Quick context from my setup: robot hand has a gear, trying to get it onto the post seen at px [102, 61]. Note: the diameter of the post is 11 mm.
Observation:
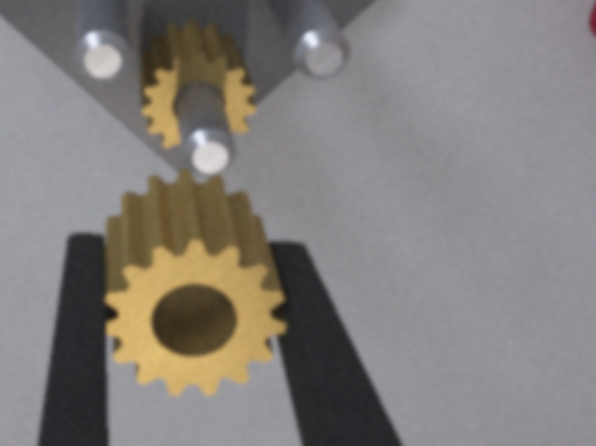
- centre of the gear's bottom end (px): [183, 241]
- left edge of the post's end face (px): [84, 62]
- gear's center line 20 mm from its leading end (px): [194, 320]
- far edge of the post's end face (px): [104, 77]
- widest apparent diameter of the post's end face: 36 px
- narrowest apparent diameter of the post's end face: 33 px
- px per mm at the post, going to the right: 5.2
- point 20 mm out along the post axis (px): [103, 108]
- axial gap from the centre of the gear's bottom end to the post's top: 40.4 mm
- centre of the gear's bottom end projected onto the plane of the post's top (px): [166, 121]
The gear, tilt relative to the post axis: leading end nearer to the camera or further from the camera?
further
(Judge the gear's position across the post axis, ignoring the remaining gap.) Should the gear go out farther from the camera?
No
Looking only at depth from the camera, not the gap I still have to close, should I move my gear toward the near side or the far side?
Toward the near side.
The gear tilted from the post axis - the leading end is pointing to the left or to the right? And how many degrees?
right, 1°
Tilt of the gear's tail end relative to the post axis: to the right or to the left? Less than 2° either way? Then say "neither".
neither
